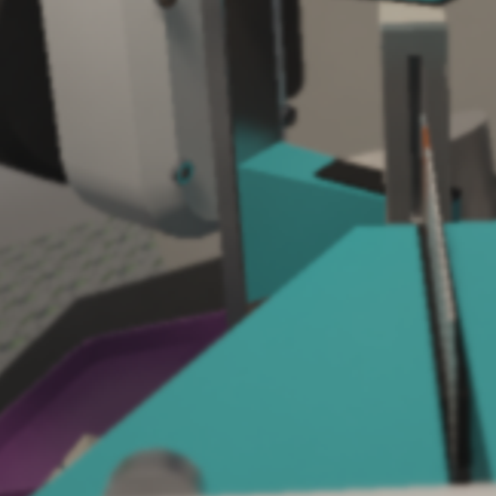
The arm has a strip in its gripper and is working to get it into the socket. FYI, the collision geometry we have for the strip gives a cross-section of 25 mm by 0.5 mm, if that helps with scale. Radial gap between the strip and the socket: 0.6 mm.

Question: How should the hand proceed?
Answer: It's lined up and straight, so push it straight in.
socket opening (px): (416, 140)
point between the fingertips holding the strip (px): (429, 250)
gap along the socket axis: 20 mm
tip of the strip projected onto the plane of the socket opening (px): (416, 142)
